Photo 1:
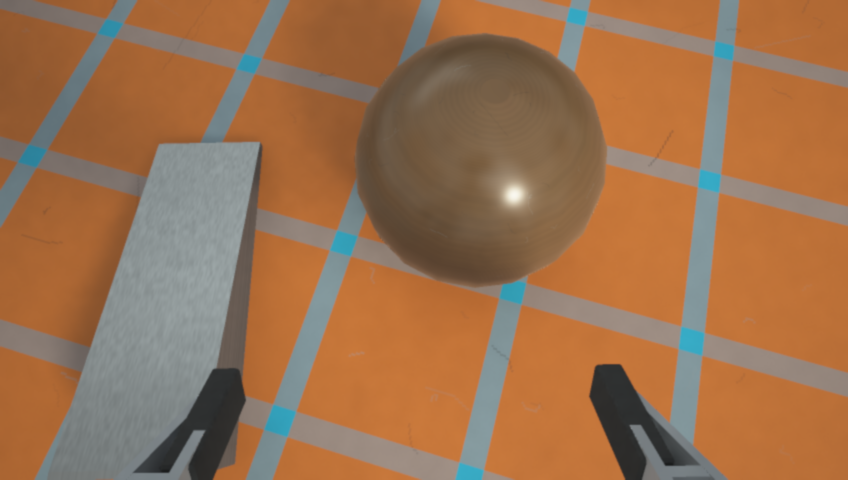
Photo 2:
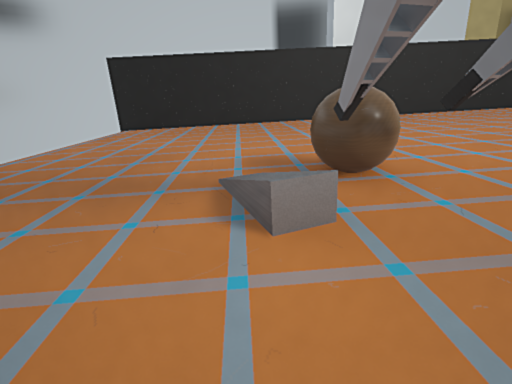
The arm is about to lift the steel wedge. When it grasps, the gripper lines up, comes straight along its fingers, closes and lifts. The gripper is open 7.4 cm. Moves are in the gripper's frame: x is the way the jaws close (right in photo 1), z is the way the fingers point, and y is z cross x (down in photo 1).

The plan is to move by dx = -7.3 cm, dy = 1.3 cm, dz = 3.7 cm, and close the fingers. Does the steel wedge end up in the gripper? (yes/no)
yes

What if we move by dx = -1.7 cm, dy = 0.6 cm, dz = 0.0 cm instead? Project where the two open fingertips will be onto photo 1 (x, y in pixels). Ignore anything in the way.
(170, 406) and (511, 402)

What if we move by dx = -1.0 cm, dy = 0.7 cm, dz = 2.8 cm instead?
(243, 330) and (518, 327)
